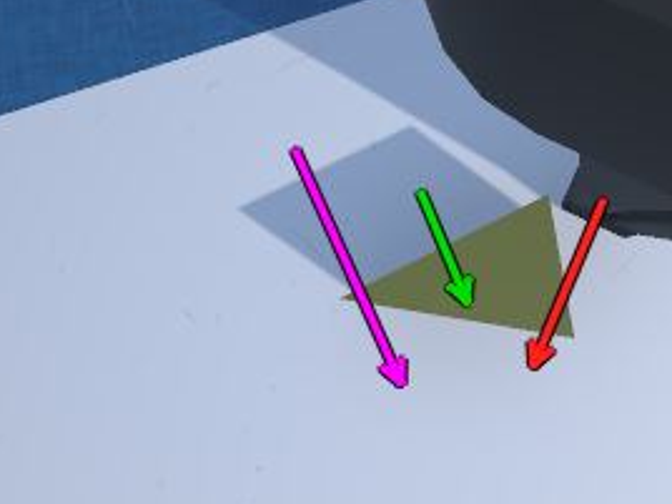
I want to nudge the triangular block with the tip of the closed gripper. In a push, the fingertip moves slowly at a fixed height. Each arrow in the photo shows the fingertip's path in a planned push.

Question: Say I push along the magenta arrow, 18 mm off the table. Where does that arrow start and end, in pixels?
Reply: From [295, 151] to [400, 382]

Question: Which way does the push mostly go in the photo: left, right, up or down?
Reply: down

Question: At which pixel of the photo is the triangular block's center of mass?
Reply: [484, 277]

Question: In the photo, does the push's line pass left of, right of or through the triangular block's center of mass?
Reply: Left of it

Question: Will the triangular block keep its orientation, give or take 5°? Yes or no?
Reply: No
